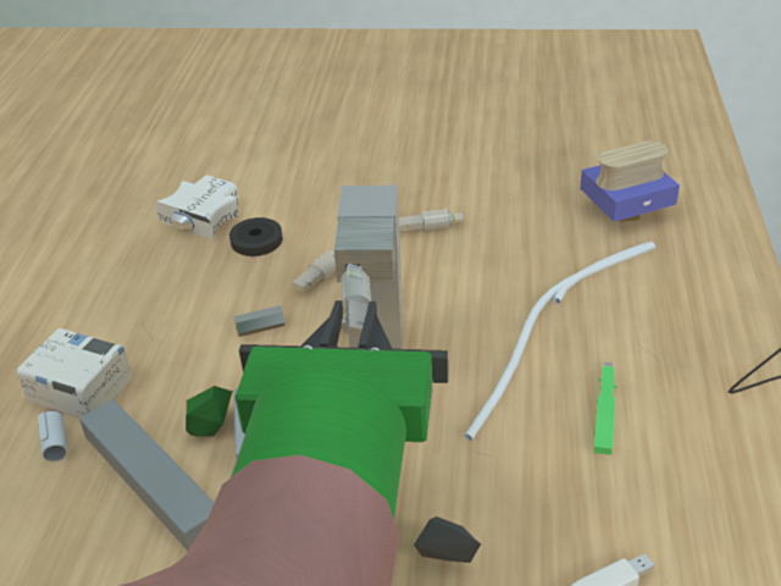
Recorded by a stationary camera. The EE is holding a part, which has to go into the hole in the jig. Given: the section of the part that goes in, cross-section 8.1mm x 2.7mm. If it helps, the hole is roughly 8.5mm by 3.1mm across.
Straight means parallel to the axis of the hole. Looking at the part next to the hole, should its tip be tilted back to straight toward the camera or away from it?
Its tip should be tilted back away from the camera.

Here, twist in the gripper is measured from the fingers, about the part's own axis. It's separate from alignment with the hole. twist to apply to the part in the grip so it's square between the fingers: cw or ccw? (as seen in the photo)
ccw

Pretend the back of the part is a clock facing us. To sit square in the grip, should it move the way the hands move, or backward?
It should move backward, 24°.

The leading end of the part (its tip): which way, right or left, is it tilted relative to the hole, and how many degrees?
Left, 6°

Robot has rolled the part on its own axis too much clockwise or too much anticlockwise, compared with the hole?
clockwise

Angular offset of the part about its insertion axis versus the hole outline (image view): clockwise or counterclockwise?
clockwise

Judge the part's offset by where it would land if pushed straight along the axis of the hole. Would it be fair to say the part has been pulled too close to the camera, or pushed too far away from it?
pulled

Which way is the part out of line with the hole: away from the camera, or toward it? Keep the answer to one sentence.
It is out of line toward the camera.

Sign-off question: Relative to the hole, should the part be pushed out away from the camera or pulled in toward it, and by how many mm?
Out away from the camera, 6.0 mm
